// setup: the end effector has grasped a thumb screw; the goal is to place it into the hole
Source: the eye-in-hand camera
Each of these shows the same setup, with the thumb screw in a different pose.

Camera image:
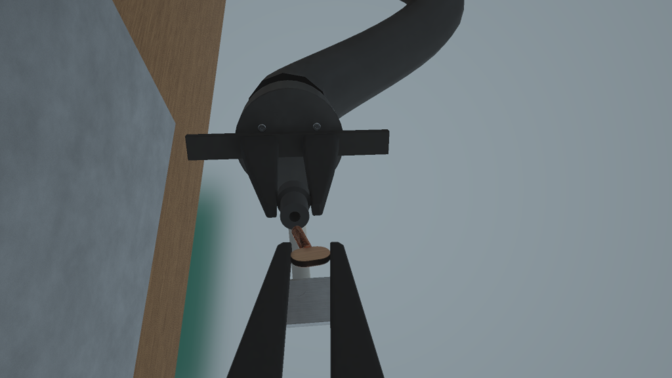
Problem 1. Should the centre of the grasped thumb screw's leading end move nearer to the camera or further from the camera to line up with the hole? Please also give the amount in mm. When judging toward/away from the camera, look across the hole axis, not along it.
1.0 mm further
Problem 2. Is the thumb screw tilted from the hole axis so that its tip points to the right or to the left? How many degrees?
11° left
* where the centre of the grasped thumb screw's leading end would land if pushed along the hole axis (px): [295, 214]

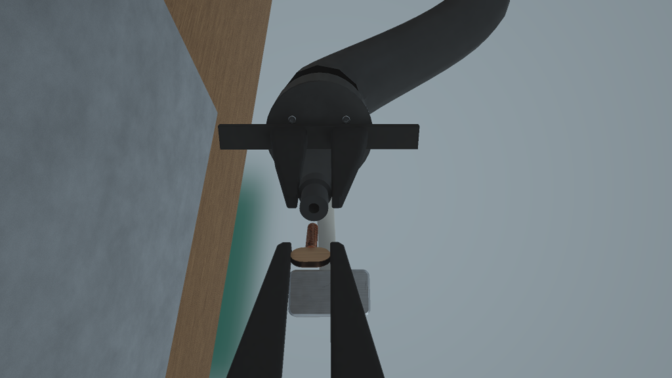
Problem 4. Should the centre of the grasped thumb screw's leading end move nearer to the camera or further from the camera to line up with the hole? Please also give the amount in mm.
0.1 mm further
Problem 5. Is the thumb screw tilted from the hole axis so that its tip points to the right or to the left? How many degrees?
0°
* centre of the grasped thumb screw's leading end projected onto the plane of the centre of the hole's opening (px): [314, 208]
